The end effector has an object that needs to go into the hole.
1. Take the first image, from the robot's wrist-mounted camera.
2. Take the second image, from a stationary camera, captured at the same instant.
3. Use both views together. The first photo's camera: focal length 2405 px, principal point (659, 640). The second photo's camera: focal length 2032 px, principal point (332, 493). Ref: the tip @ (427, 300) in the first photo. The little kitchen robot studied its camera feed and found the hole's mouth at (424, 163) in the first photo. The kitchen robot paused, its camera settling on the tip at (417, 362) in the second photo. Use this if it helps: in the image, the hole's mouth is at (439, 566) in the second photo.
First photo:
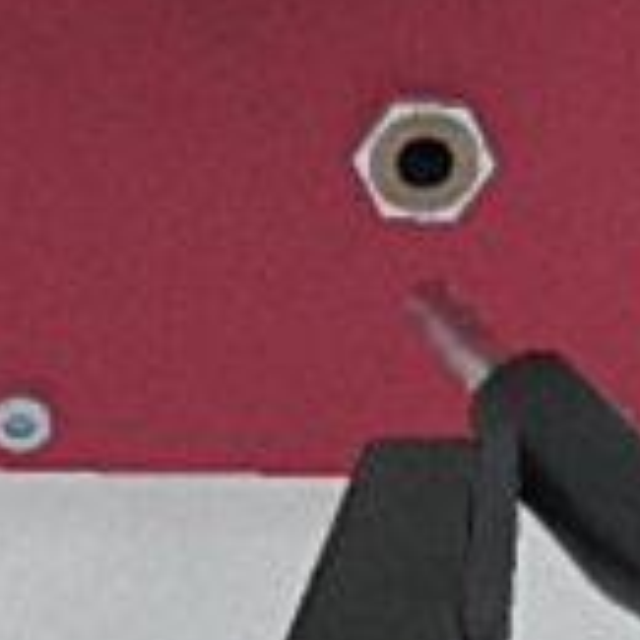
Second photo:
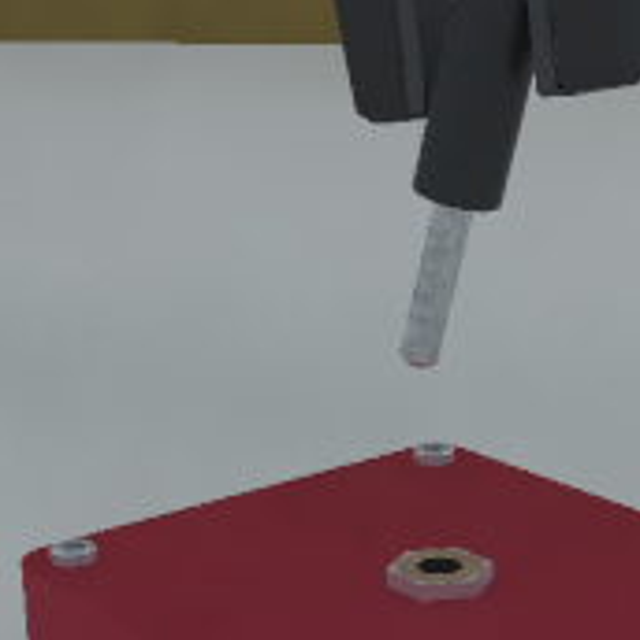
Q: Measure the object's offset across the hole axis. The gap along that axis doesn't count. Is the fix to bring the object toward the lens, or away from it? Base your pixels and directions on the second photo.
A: Toward the lens, 2.0 mm.
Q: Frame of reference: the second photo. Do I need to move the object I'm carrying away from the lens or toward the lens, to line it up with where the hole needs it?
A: I need to move it toward the lens.
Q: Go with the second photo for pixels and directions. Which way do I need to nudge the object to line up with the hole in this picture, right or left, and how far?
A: Right, 2.0 mm
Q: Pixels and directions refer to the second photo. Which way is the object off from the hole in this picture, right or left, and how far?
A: Left, 2.0 mm
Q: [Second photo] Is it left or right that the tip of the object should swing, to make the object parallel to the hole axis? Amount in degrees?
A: Right, 12.8°
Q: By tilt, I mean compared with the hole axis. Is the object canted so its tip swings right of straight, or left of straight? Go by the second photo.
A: Left
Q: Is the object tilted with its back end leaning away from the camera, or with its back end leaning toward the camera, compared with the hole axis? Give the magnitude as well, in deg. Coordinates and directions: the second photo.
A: Toward, 6.7°
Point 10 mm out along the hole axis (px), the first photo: (443, 223)
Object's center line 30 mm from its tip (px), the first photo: (607, 494)
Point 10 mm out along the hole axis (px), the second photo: (438, 475)
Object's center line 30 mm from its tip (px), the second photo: (484, 75)
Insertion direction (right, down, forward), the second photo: [0.03, 0.94, 0.33]
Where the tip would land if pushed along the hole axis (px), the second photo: (420, 559)
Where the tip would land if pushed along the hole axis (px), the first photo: (388, 164)
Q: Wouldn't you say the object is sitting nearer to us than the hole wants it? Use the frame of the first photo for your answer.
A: Yes
